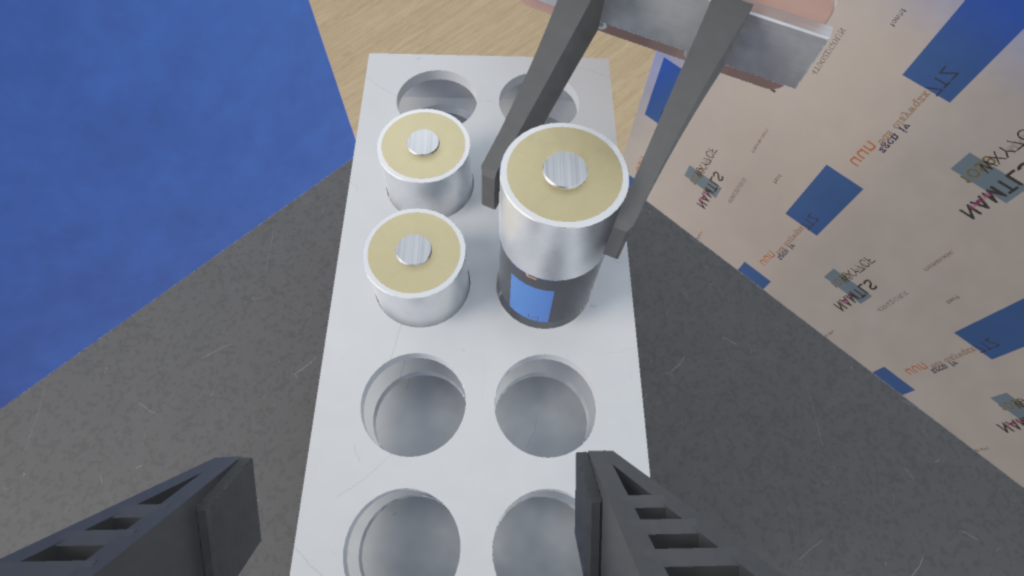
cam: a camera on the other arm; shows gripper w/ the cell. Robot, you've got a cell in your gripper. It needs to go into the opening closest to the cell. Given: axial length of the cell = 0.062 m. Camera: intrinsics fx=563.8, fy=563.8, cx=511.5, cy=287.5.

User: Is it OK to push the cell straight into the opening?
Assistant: Yes. It's lined up and straight, so slide it straight in.
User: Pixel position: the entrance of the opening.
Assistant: (543, 284)
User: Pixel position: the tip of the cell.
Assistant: (545, 279)
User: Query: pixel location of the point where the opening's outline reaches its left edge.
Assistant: (496, 276)
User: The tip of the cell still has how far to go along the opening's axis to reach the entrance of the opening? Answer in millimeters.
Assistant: 4.6 mm
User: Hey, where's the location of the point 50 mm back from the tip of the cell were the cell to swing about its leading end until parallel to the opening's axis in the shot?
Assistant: (560, 197)
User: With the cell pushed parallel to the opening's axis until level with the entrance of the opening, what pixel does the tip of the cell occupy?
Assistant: (544, 284)
